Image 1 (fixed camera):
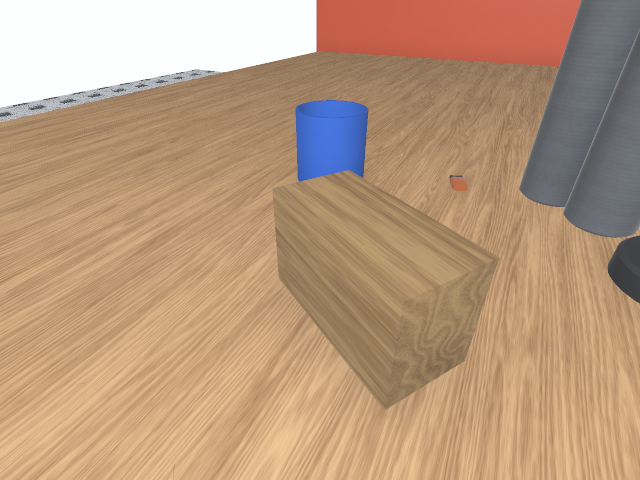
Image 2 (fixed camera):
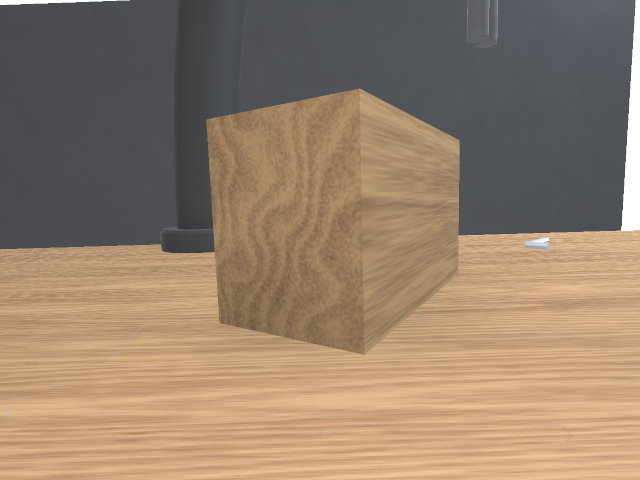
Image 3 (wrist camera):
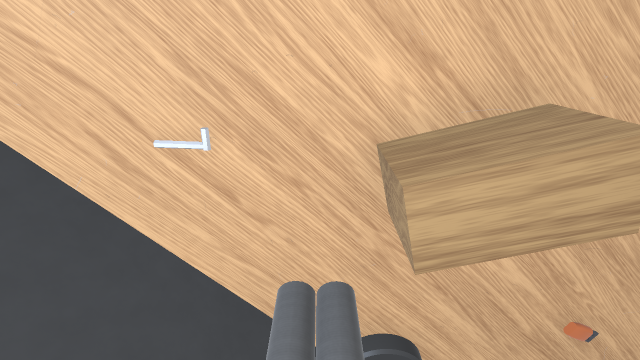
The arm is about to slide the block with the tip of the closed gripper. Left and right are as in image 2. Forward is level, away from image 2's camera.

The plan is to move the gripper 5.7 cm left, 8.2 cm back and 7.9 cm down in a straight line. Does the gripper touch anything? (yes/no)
yes
